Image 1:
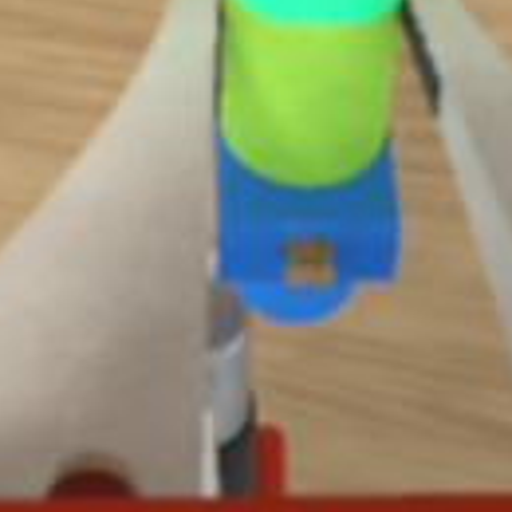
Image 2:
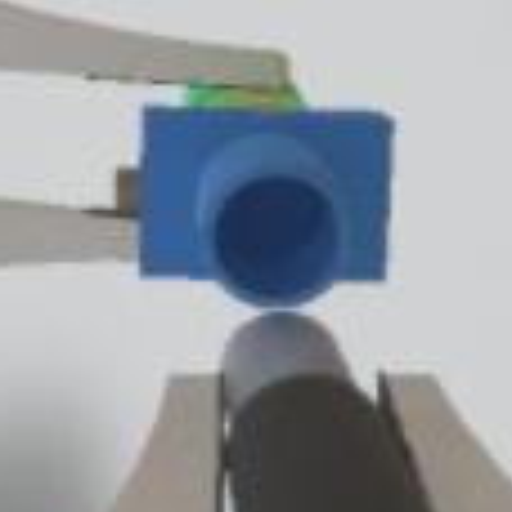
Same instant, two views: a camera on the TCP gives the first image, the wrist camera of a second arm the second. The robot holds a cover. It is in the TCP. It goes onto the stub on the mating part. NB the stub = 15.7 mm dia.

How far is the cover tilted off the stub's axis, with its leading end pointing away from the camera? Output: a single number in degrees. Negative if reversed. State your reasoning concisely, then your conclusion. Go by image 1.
If it were straight, the cover would be seen about 34° from end-on
It's seen about 35° from end-on
Its rear end leans 35 - 34 = 1° farther from the camera, so its leading end points closer to the camera
Answer: -1
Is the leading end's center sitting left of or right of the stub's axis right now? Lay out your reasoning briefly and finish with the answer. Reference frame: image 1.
Leading end at x=292, y=266, stub at x=205, y=314
Gap along the axis ≈ 12.9 mm
Pushed straight on, it lands at x=289, y=312
Its miss has a component of 84.5 px right
Scale that way ≈ 6.04 px/mm
Offset = 84.5 / 6.04 = 14.0 mm
Answer: Right
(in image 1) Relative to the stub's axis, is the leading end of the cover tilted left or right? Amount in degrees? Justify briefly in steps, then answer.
Leading end at x=292, y=266
50 mm back along its center line: x=308, y=43
If it were straight, that would be at x=305, y=50
The difference has a component of 3.2 px right
At about 7.27 px/mm, that's 3.2 / 7.27 = 0.4 mm
Its rear end leans asin(0.4 / 50) = 0° that way
Answer: 0°
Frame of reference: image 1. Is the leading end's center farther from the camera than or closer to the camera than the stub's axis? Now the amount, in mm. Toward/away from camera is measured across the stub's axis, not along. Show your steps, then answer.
Image 1: leading end at x=292, y=266, stub at x=205, y=314
Image 2: leading end at x=276, y=237, stub at x=280, y=367
Let g be the gap along the axis, d the offset away from image 1's camera, and s the offset to the right in image 1
s ≈ 14.0 mm
In image 1 it looks 6.9 mm out along the axis: 0.53 g + 0.85 d - 0.05 s = 6.9
In image 2 it looks 4.8 mm across the axis (right is positive): 0.96 d + 0.29 s = 4.8
Solving: g = 13.1 mm, d = 0.8 mm
Answer: Farther, 0.8 mm
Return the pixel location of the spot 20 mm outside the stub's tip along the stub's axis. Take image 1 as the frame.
x=204, y=241
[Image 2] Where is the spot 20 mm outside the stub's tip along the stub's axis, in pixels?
x=266, y=322
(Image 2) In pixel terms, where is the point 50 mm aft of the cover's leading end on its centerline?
x=254, y=166
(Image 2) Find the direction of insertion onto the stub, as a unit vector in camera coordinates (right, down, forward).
[0.06, 0.19, -0.98]
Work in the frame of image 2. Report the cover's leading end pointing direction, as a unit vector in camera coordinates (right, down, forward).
[0.04, 0.20, -0.98]
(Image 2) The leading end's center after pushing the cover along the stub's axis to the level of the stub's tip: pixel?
x=287, y=260
